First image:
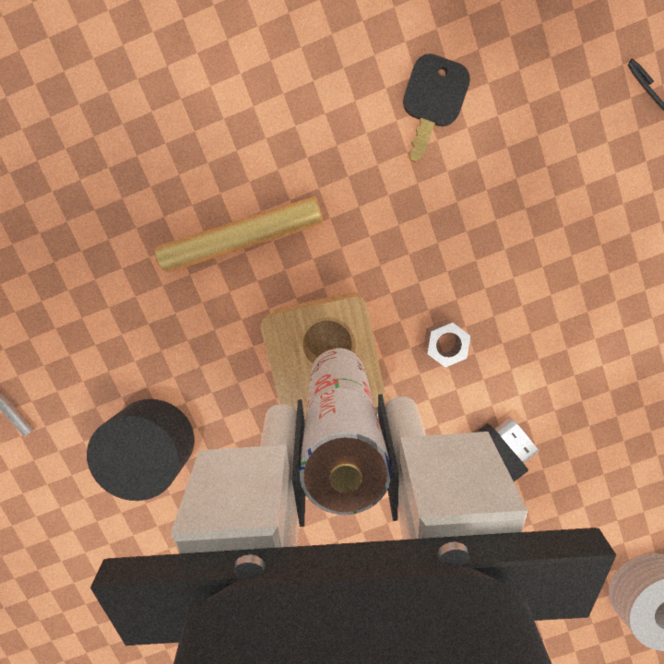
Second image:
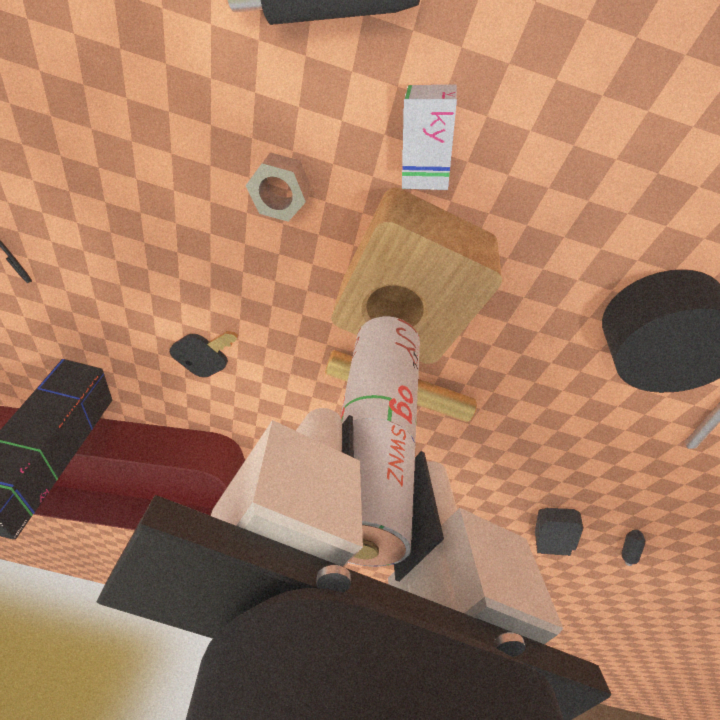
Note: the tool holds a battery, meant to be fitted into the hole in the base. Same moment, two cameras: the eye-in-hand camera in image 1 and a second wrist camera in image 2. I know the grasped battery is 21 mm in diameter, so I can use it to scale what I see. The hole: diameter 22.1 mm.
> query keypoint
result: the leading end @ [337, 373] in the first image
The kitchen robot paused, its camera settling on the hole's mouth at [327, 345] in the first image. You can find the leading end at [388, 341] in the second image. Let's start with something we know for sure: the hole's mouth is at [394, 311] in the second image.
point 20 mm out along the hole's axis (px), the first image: [326, 356]
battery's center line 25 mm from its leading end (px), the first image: [339, 398]
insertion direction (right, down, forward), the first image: [0.00, -0.18, 0.98]
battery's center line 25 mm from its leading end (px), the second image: [381, 396]
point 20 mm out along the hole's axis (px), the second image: [388, 347]
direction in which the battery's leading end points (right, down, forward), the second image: [0.13, -0.67, 0.73]
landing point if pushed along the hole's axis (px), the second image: [395, 296]
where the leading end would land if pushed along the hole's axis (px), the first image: [337, 358]
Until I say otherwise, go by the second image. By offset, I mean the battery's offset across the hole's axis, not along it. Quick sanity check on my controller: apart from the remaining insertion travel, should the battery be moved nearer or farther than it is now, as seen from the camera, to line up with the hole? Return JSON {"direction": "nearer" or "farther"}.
{"direction": "farther"}
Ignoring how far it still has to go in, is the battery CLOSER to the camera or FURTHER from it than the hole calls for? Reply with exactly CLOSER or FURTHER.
CLOSER
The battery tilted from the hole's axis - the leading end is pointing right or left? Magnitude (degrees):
1.3° left
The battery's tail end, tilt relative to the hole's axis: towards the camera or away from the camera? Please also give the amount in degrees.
3.0° towards
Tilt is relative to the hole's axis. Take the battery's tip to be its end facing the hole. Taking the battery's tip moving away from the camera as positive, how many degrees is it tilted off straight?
3.0°
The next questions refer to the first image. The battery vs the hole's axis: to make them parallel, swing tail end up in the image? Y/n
yes
